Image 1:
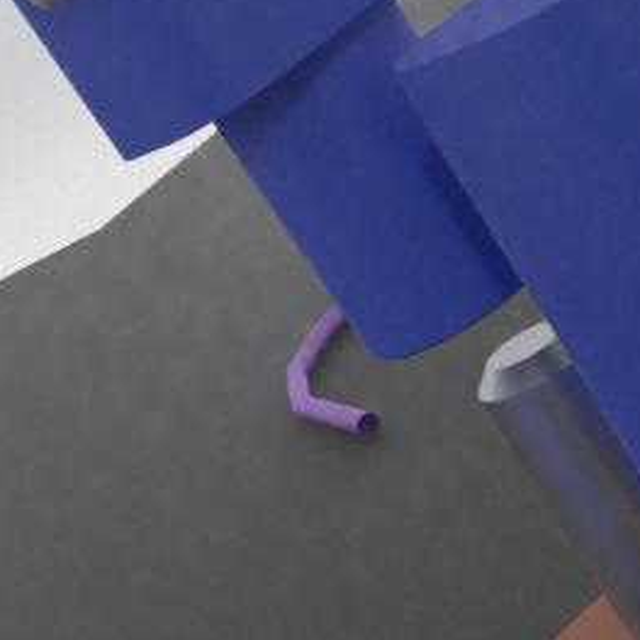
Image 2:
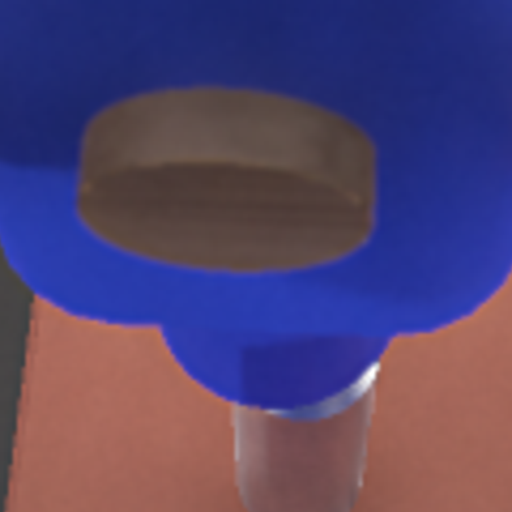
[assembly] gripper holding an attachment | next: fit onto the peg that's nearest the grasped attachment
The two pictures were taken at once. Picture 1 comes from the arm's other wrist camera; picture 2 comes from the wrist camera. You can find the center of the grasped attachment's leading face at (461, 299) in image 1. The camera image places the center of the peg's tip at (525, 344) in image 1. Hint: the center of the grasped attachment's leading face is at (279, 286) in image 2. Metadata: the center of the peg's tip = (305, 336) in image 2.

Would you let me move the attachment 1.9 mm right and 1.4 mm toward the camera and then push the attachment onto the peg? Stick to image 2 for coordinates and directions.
Yes. It's already straight, so go ahead.
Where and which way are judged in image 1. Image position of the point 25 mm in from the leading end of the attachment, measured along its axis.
(285, 34)
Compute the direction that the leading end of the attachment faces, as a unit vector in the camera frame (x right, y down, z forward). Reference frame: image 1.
[0.58, 0.79, 0.19]
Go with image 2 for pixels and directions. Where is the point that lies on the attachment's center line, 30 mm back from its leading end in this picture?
(263, 89)
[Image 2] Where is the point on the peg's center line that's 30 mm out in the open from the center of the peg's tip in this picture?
(313, 159)
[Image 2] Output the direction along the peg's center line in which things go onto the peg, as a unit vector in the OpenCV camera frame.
[-0.05, 0.53, 0.84]
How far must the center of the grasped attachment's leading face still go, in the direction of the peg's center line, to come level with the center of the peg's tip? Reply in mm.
5.7 mm
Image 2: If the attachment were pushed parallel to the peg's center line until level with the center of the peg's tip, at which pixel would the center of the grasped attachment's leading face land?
(278, 315)
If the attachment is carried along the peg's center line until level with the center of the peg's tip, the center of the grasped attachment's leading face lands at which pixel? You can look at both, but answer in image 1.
(499, 359)
